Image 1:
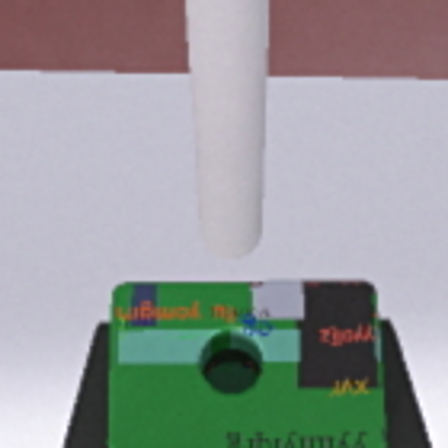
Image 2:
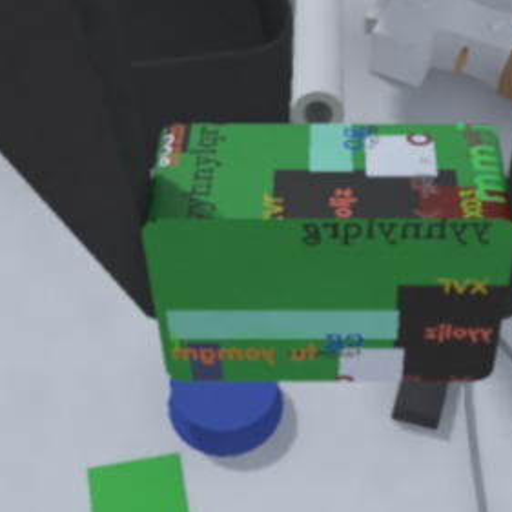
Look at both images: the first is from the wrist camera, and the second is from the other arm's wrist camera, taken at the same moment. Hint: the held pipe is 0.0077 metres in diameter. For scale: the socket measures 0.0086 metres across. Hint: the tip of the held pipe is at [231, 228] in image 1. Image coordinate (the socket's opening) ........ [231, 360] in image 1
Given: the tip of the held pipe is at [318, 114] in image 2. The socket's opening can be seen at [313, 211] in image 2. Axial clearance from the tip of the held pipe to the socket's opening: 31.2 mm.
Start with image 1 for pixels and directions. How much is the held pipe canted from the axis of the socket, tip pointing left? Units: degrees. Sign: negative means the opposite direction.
0.0

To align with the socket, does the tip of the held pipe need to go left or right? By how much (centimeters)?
left, 0.02 cm

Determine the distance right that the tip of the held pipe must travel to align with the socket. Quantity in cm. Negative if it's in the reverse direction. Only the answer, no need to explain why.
-0.02

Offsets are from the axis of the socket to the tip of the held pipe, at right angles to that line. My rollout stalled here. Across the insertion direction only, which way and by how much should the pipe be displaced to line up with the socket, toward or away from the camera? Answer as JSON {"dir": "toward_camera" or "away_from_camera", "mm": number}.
{"dir": "toward_camera", "mm": 7.1}

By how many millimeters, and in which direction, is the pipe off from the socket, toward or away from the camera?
7.1 mm away from the camera

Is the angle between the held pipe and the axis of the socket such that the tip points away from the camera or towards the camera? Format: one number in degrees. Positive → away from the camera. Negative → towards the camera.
2.2

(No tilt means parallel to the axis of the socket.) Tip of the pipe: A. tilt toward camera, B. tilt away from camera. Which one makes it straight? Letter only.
A
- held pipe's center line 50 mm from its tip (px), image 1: [228, 71]
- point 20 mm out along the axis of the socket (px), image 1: [230, 315]
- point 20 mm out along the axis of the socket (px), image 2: [315, 115]
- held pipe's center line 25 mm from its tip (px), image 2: [319, 21]
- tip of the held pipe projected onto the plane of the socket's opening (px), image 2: [316, 257]
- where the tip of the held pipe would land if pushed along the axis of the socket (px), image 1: [232, 308]

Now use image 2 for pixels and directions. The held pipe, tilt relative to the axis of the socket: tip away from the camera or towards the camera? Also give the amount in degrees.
away, 2.2°
